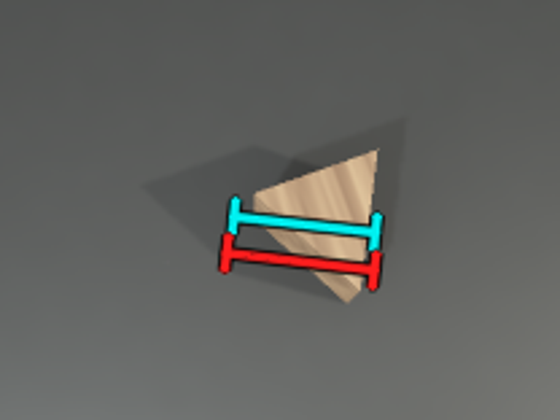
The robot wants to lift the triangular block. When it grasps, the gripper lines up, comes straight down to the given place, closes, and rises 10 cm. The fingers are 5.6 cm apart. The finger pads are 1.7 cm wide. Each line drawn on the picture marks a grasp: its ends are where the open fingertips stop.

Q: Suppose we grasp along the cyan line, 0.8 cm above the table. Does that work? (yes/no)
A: yes
